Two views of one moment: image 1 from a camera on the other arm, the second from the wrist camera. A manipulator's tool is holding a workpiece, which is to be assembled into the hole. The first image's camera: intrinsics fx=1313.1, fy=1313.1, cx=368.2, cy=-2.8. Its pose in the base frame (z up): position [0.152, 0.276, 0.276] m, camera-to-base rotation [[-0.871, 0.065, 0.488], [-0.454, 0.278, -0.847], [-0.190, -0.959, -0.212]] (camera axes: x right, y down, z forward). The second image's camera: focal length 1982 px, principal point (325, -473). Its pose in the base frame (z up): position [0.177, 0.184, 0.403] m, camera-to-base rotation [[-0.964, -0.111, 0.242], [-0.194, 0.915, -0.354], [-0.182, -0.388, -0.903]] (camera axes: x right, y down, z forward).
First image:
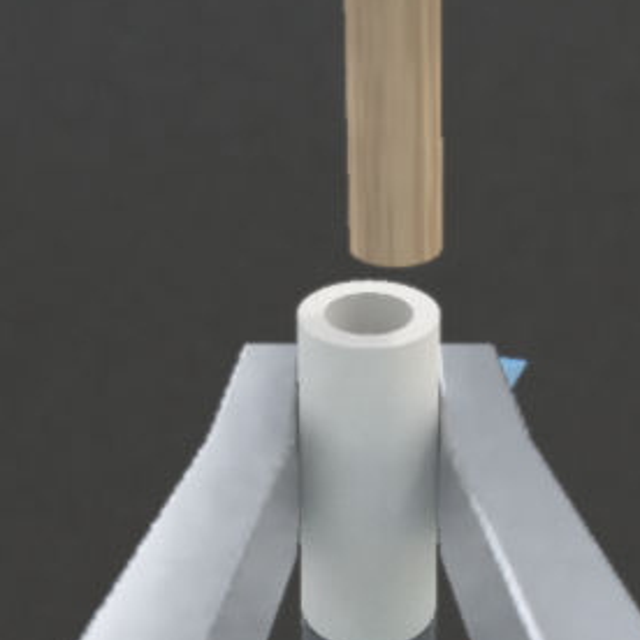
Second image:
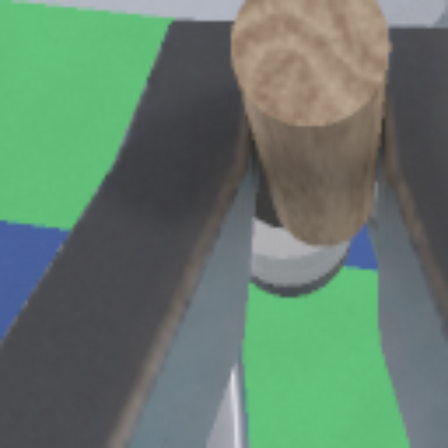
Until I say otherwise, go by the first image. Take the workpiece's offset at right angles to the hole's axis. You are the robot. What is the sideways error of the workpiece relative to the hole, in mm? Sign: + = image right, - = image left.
+2.6 mm
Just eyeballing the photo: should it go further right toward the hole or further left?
It should go further left.
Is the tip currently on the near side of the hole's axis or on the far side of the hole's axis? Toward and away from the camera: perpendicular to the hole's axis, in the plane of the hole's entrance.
Near side
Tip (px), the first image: (395, 246)
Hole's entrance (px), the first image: (368, 313)
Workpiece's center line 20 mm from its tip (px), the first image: (393, 42)
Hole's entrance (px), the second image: (285, 176)
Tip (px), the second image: (323, 194)
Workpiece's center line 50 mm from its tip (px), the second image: (315, 101)
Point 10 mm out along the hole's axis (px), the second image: (284, 161)
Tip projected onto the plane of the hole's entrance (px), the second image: (322, 205)
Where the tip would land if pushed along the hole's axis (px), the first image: (395, 329)
